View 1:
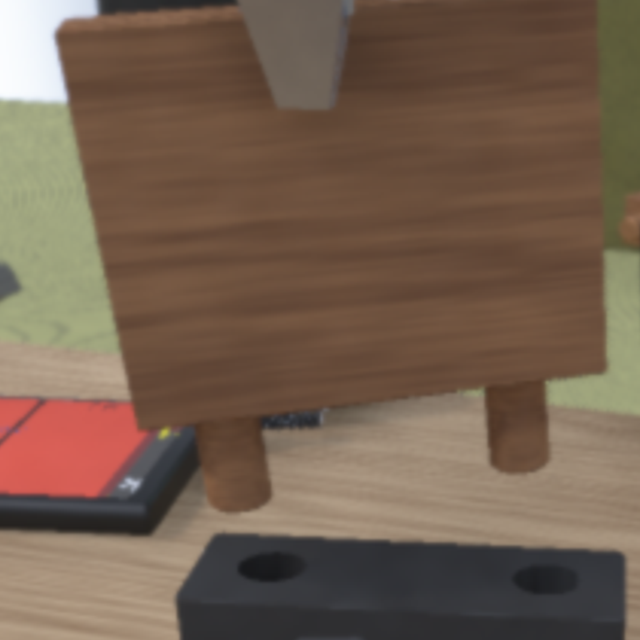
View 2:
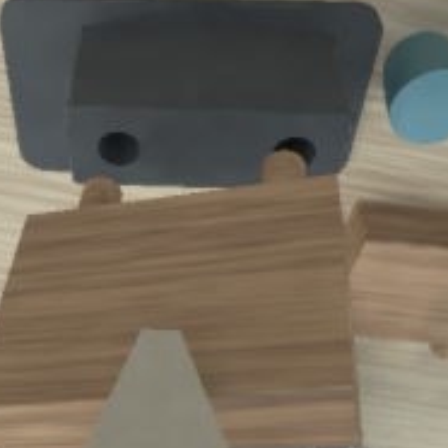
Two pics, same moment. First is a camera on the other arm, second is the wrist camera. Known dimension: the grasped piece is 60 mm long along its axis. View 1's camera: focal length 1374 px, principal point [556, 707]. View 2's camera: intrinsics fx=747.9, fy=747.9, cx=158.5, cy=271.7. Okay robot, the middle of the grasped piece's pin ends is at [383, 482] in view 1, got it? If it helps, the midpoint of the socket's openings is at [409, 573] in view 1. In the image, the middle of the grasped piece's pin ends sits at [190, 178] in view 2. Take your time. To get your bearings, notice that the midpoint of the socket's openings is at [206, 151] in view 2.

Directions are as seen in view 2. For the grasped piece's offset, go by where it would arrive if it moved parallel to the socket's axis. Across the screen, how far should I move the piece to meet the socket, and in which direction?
3.6 mm to the right
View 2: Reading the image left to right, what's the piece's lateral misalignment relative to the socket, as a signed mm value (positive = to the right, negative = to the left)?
-3.6 mm
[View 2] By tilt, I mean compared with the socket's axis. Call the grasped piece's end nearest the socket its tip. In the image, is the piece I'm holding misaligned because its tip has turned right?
Yes
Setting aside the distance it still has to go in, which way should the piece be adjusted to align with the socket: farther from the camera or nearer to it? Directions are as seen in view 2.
Farther
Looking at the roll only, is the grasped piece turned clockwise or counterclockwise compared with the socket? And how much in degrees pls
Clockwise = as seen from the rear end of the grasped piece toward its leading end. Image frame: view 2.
17 degrees counterclockwise
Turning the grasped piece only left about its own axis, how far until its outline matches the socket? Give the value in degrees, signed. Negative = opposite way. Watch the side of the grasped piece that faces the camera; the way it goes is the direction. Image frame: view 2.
-17
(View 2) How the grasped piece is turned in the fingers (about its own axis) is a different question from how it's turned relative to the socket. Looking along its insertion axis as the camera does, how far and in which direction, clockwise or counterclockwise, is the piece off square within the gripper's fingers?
It's 17° counterclockwise off square in the fingers.
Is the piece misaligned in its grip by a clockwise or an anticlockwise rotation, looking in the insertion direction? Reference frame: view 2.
Anticlockwise
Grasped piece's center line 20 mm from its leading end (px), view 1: [366, 341]
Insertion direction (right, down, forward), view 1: [-0.03, 0.85, 0.52]
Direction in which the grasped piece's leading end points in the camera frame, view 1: [0.05, 0.86, 0.51]
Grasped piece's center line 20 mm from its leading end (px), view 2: [182, 246]
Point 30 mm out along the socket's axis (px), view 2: [208, 248]
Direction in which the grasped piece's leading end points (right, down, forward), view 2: [0.11, -0.75, 0.65]
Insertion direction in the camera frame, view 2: [0.03, -0.75, 0.66]
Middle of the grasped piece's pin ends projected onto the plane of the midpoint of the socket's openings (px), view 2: [190, 140]
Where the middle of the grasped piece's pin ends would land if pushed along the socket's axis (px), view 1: [386, 563]
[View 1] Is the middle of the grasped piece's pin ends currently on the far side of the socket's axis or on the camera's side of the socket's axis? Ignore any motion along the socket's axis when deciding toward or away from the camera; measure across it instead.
Far side
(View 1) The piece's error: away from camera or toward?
Away from the camera.
